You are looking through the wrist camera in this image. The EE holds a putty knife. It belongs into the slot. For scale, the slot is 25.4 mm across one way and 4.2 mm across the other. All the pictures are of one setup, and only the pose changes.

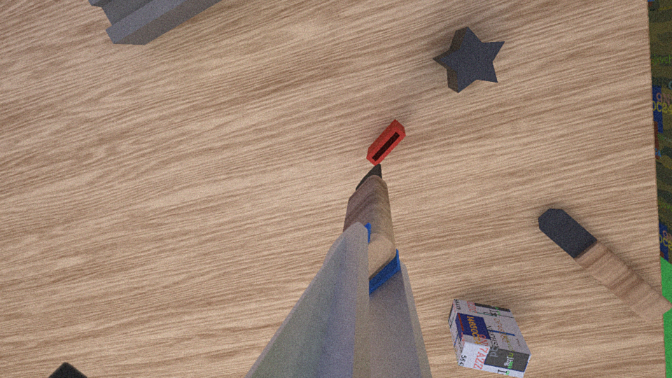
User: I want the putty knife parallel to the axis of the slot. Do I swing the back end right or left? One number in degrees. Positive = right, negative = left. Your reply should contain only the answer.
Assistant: -2.3

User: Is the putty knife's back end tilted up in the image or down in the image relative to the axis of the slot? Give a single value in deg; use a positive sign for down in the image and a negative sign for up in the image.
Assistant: -2.5

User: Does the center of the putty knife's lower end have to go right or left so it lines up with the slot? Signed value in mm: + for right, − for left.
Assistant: 11.0

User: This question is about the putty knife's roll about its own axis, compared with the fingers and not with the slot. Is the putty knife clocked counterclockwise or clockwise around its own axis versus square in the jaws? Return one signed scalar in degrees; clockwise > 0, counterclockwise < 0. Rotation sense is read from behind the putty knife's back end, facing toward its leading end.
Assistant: -2.7

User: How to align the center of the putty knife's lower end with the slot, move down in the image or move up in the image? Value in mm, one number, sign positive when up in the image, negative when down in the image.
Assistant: 13.6

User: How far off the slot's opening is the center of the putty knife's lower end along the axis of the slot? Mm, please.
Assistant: Hard to tell when looking along the axis: about 9 to 38 mm. A side view would settle it.

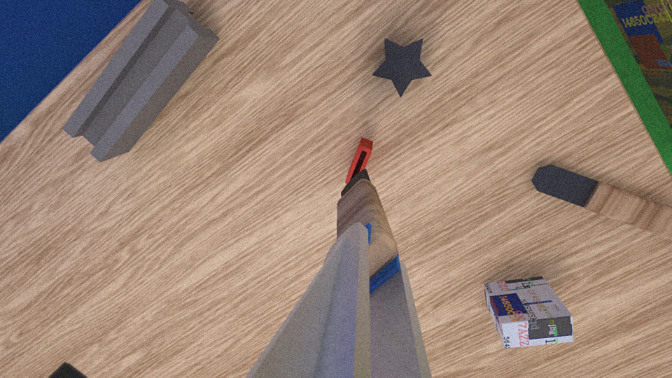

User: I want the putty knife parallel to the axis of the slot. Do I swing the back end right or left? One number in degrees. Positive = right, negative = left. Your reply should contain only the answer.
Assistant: -5.3

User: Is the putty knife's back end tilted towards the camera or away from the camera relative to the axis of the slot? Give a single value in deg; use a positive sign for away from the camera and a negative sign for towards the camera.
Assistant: -4.7

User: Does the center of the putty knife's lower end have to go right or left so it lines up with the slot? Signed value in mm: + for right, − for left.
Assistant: 1.7

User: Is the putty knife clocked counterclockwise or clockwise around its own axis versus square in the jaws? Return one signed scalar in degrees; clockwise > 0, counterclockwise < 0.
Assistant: -0.1

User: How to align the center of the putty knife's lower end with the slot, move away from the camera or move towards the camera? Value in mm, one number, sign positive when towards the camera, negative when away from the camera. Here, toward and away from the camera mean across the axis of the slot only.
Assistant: 0.9

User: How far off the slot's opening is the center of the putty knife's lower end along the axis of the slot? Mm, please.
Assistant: Hard to tell from this far: about 16 to 46 mm. A closer look would help.

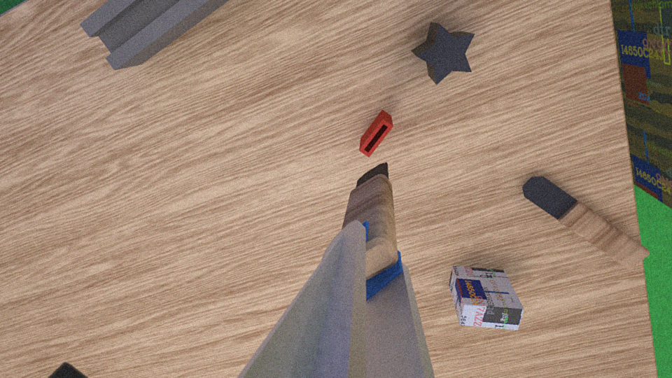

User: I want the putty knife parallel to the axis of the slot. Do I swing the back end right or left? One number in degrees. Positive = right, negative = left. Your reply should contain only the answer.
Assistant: 0.9

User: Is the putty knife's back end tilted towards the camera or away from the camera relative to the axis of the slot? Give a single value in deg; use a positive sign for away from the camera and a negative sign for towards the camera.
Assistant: -6.1

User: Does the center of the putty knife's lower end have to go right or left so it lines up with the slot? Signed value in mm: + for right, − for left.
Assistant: 2.0

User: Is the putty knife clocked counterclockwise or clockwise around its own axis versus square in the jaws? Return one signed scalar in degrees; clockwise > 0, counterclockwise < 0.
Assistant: 11.9

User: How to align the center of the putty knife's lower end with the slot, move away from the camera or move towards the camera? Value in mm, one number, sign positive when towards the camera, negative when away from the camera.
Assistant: 7.0

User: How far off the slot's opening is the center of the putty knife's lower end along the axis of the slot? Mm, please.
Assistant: Hard to tell from this far: about 34 to 65 mm. A closer look would help.
